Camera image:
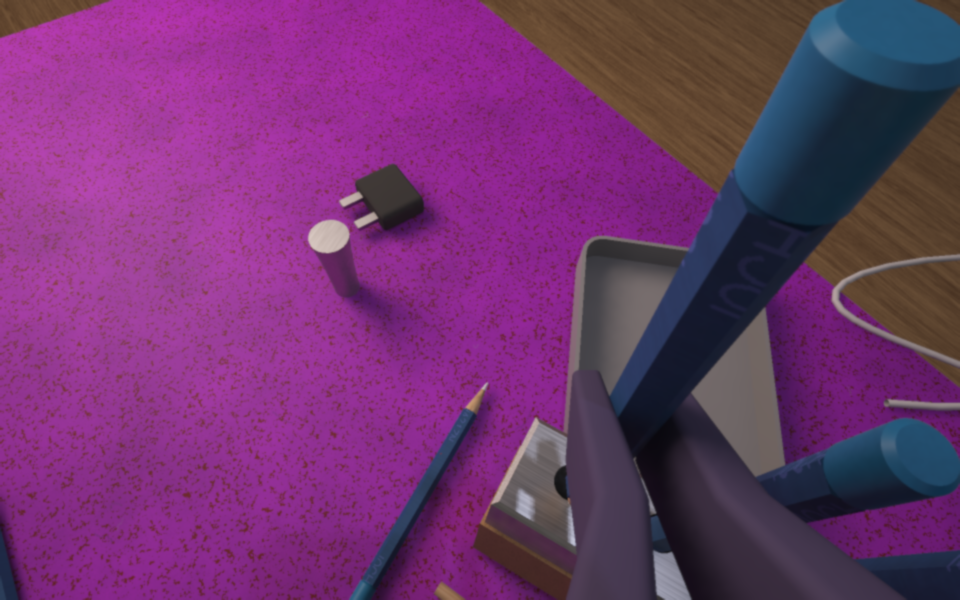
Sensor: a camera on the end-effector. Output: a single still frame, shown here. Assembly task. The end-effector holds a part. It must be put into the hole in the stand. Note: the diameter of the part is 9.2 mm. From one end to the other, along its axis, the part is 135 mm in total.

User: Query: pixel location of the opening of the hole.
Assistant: (571, 482)
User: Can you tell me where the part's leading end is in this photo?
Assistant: (570, 505)
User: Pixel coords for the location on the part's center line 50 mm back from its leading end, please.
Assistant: (607, 451)
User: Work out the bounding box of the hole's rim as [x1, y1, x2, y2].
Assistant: [553, 464, 589, 501]
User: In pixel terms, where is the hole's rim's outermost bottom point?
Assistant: (573, 501)
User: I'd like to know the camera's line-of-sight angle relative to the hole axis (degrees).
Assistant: 15.1°
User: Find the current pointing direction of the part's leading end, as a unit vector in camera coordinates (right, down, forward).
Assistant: [0.00, 0.54, 0.84]
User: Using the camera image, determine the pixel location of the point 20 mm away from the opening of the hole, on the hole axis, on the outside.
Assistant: (586, 468)
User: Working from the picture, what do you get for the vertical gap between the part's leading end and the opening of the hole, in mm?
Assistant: 1.7 mm
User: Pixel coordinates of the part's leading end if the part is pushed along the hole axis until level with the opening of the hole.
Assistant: (569, 506)
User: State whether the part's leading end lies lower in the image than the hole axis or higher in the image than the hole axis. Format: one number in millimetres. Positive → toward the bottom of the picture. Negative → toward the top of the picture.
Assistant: 6.2
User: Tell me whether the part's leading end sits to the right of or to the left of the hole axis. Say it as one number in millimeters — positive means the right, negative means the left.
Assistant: -1.1
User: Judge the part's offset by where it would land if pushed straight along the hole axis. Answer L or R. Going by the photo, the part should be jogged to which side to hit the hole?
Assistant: R
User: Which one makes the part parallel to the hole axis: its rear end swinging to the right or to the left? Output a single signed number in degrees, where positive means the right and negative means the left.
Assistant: 2.1
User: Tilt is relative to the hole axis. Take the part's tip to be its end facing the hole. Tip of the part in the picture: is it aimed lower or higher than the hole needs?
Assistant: lower
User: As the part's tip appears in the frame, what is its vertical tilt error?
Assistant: Tip tilted down
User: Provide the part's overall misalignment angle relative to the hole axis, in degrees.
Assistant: 4.0°
